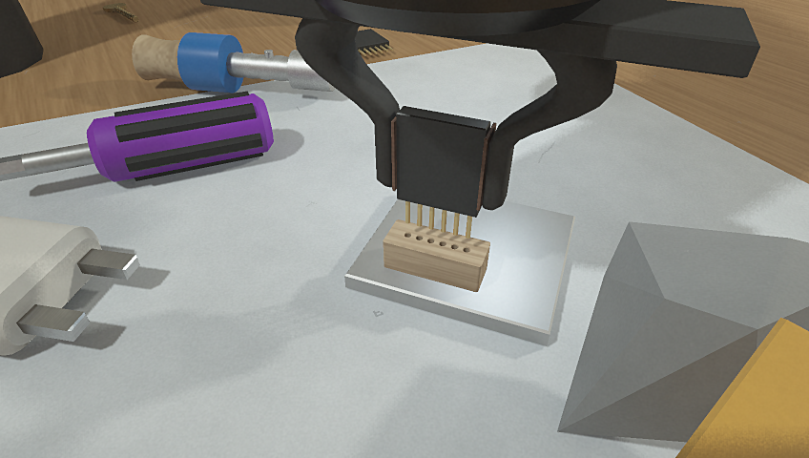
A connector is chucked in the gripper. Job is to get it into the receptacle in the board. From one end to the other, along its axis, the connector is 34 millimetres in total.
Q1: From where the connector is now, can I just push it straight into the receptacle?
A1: Yes. It's lined up and straight, so push it straight in.
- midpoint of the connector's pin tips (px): (437, 229)
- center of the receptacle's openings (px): (436, 242)
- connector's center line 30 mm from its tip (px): (442, 132)
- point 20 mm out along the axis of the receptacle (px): (439, 183)
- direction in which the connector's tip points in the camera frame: [-0.01, 0.78, 0.62]
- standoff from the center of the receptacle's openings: 5 mm
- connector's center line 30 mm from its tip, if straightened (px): (442, 132)
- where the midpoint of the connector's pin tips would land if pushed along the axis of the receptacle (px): (436, 242)
